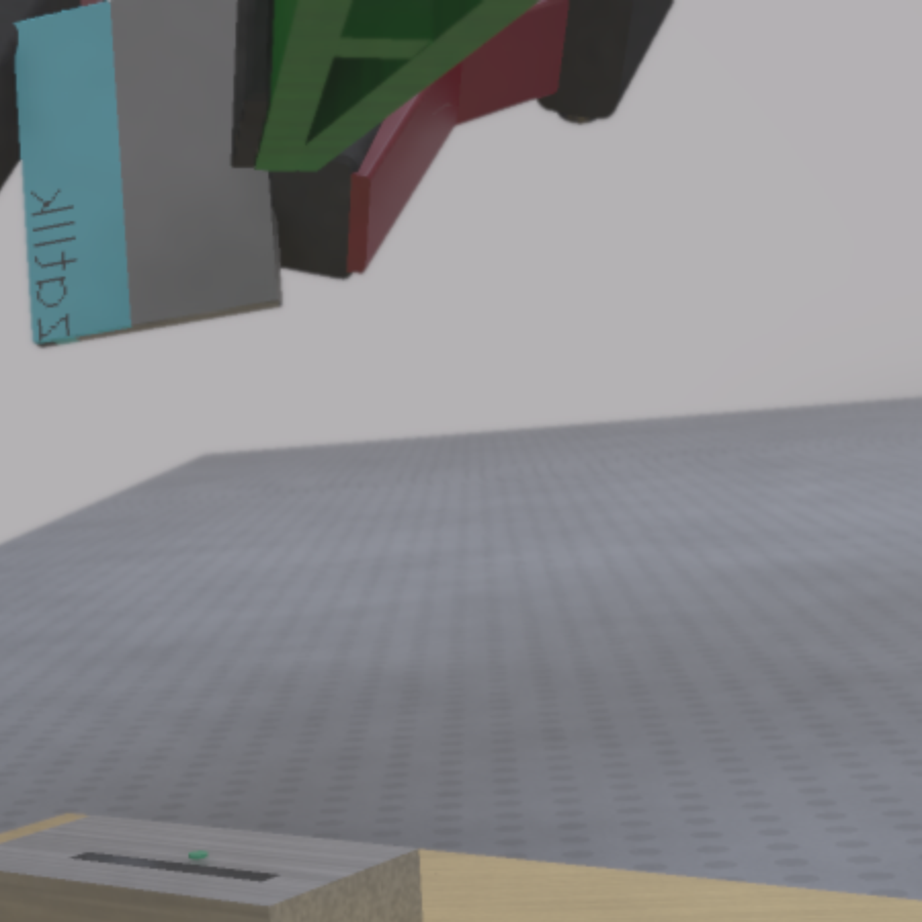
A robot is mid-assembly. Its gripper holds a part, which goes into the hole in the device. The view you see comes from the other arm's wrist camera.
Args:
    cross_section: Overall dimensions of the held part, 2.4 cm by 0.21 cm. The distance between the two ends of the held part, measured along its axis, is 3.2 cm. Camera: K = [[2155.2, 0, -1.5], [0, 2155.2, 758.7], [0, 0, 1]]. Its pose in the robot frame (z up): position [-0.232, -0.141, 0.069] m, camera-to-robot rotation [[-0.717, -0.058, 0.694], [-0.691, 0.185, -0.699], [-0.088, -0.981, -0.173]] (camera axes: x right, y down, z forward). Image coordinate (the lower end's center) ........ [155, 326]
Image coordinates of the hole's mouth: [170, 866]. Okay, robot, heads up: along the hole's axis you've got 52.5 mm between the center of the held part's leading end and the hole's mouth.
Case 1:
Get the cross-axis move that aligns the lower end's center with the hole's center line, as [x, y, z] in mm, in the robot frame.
[3.9, -0.9, 0.0]
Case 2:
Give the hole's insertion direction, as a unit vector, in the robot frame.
[0.00, 0.00, -1.00]
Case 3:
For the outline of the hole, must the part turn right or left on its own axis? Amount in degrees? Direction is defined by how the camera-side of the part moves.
23.3 degrees left
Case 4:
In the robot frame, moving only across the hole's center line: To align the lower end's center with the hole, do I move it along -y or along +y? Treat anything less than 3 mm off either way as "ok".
ok
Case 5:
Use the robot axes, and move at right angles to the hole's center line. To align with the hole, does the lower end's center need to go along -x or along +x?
+x
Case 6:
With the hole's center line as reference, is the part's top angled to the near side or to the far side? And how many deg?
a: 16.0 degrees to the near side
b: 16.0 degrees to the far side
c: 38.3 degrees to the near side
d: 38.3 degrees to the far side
b
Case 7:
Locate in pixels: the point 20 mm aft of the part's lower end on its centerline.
[142, 120]
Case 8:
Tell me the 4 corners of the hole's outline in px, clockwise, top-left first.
[67, 858], [87, 851], [281, 874], [262, 882]
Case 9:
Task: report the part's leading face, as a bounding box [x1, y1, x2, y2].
[32, 301, 283, 349]
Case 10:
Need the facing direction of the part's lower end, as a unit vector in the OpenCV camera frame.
[0.06, 0.99, -0.10]
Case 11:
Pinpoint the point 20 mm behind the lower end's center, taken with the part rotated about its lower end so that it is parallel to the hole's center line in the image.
[139, 105]
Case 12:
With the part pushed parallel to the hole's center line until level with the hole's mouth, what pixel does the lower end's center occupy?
[196, 871]
